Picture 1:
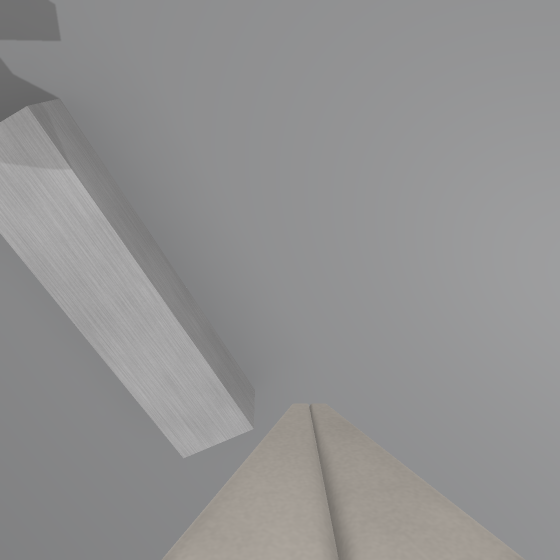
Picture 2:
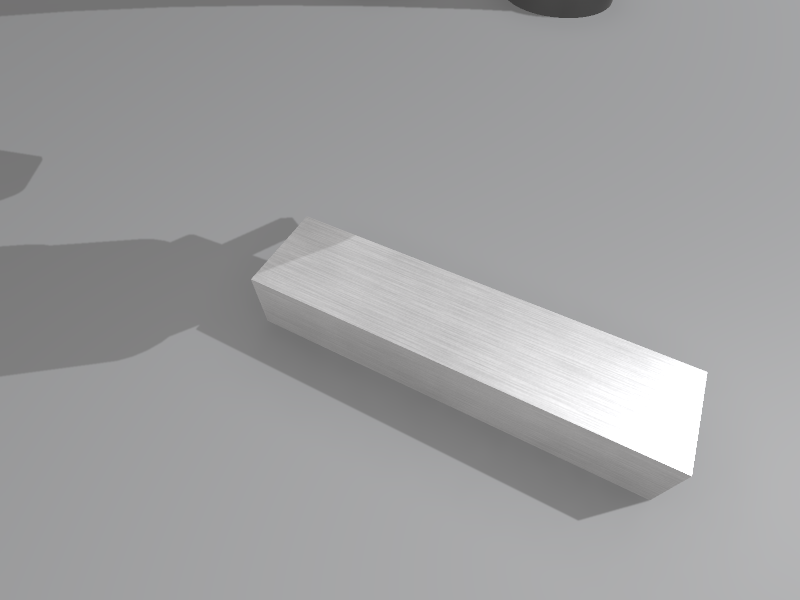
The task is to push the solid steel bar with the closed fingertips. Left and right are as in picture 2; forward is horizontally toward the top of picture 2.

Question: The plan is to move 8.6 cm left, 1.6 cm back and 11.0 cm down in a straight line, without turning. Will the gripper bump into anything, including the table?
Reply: Yes
